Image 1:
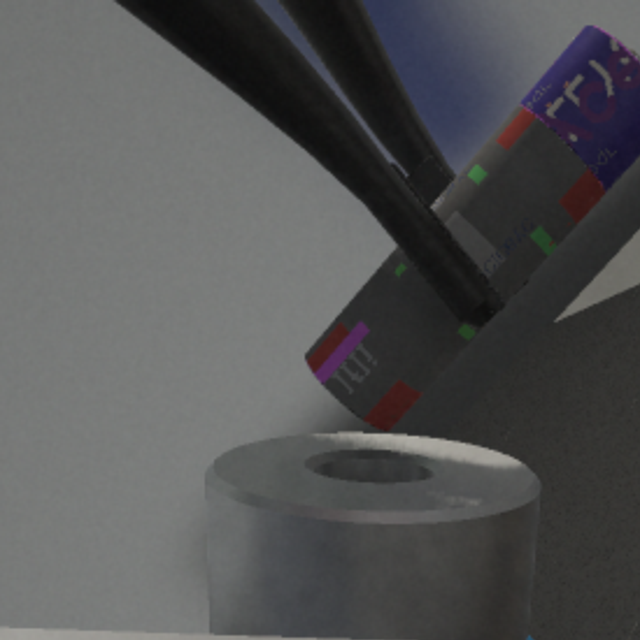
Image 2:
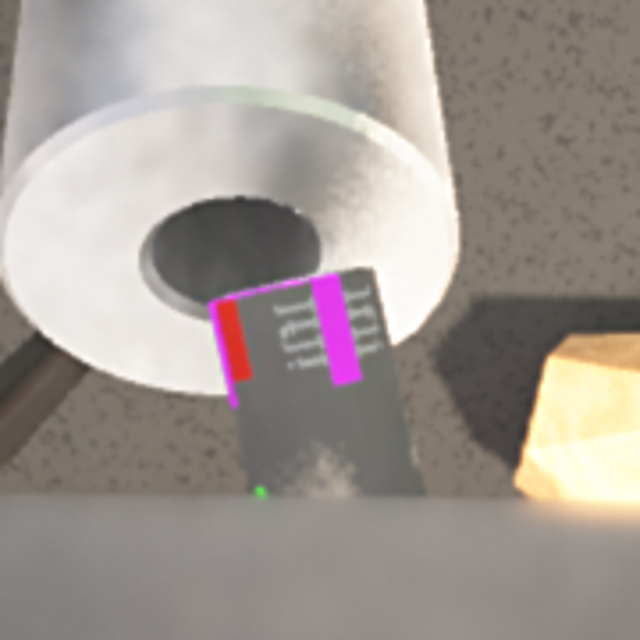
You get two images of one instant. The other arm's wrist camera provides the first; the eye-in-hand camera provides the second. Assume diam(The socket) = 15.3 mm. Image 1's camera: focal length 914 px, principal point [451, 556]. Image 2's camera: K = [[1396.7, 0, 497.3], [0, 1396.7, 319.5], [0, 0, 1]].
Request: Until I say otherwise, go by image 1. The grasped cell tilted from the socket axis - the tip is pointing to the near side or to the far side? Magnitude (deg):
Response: Far side, 5°
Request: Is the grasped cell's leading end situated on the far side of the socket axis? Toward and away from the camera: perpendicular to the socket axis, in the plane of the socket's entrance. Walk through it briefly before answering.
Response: Image 1: tip at [346, 394], socket at [375, 464]
Image 2: tip at [291, 282], socket at [237, 263]
Let g be the gap along the axis, d the offset away from image 1's camera, and s the offset to the right in image 1
s ≈ -3.7 mm
In image 1 it looks 8.9 mm out along the axis: 0.97 g + 0.24 d = 8.9
In image 2 it looks 4.3 mm across the axis (right is positive): 0.91 d + 0.41 s = 4.3
Solving: g = 7.6 mm, d = 6.4 mm
Answer: Yes
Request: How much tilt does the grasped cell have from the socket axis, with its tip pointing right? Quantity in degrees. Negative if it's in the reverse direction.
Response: -39
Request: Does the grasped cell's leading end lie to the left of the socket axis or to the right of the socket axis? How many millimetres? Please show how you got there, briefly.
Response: Tip at [346, 394], socket at [375, 464]
Gap along the axis ≈ 7.6 mm
Pushed straight in, it lands at [345, 452]
Its miss has a component of 29.5 px left
Scale that way ≈ 7.88 px/mm
Offset = 29.5 / 7.88 = 3.7 mm
Answer: Left, 3.7 mm
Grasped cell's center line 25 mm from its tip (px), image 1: [480, 242]
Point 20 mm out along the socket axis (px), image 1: [379, 299]
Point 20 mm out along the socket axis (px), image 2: [242, 448]
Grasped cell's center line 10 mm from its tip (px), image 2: [317, 399]
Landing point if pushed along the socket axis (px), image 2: [287, 216]
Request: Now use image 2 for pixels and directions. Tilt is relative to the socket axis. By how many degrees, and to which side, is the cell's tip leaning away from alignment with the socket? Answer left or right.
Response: 11 degrees, left
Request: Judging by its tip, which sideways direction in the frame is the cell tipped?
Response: Left
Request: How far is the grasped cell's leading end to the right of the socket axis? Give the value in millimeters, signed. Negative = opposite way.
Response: 4.5
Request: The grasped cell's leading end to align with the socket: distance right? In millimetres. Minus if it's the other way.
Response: -4.5
